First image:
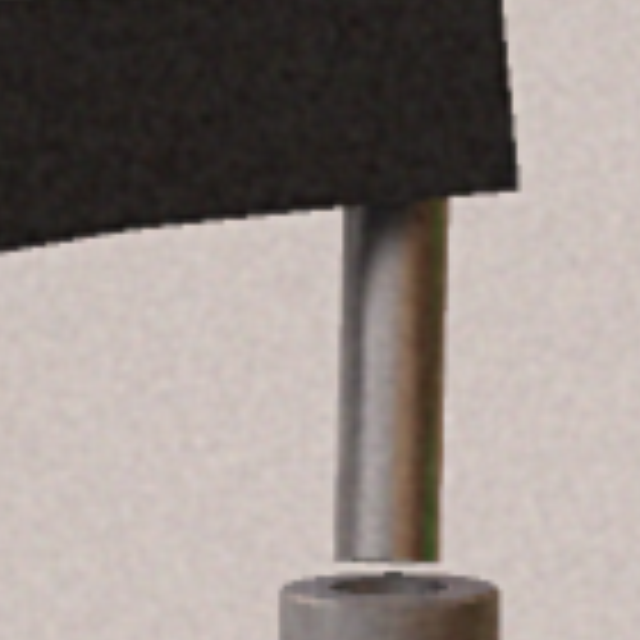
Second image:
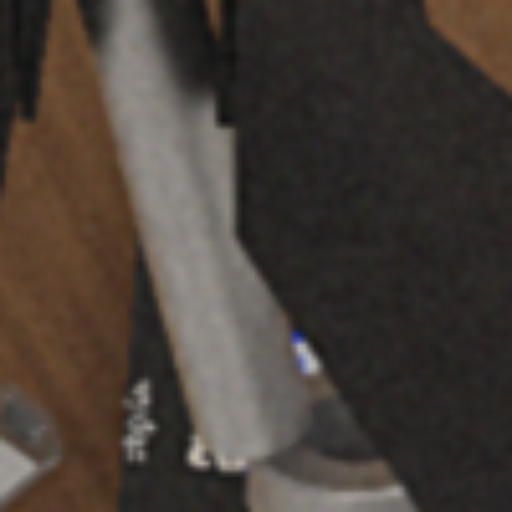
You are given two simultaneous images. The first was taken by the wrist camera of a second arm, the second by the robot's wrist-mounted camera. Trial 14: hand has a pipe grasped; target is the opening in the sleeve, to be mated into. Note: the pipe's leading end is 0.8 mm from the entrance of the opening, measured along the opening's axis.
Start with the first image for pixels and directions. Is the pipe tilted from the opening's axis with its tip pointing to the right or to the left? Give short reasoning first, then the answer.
Tip at (386, 562)
20 mm back along its center line: (393, 288)
If it were straight, that would be at (385, 285)
The difference has a component of 8.6 px to the right
At about 13.81 px/mm, that's 8.6 / 13.81 = 0.6 mm
Its tail end leans asin(0.6 / 20) = 2° that way, so its tip points to the left
So: Left
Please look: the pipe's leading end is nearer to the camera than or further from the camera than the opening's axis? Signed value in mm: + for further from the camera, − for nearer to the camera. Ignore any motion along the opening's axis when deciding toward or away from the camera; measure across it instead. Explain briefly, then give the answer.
The first image: tip at (386, 562), opening at (389, 586)
The second image: tip at (255, 424), opening at (359, 425)
Let g be the gap along the axis, d the offset away from the first image's camera, and s the offset to the right in the first image
s ≈ -0.2 mm
In the first image it looks 1.8 mm out along the axis: 0.99 g + 0.14 d = 1.8
In the second image it looks -6.9 mm across the axis (right is positive): -1.0 d - 0.05 s = -6.9
Solving: g = 0.8 mm, d = 6.9 mm
So: +6.9
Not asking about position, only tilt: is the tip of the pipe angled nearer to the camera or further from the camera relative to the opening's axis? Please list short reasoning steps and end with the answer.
If it were straight, the pipe would be seen about 83° from end-on
It's seen about 92° from end-on
Its tail end leans 92 - 83 = 9° further from the camera, so its tip points nearer to the camera
So: Nearer
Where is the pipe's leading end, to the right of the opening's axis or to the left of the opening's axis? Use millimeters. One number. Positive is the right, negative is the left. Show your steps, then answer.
Tip at (386, 562), opening at (389, 586)
Gap along the axis ≈ 0.8 mm
Pushed straight in, it lands at (386, 573)
Its miss has a component of 2.5 px to the left
Scale that way ≈ 14.1 px/mm
Offset = 2.5 / 14.1 = 0.2 mm
So: -0.2
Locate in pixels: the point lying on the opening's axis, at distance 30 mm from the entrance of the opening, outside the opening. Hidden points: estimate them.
(387, 151)
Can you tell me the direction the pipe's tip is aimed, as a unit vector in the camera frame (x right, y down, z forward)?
[-0.02, 1.00, -0.04]
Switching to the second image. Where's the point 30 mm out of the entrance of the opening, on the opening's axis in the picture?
(344, 34)
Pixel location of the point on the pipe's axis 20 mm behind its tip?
(187, 173)
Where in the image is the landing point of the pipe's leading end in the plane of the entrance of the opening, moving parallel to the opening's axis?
(255, 434)
